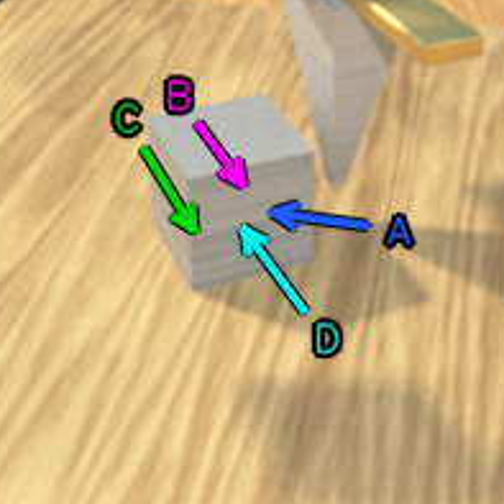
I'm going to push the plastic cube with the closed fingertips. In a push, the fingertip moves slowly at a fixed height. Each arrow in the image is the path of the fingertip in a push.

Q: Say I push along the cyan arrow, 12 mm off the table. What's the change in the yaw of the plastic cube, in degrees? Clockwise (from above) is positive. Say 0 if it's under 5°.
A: 0
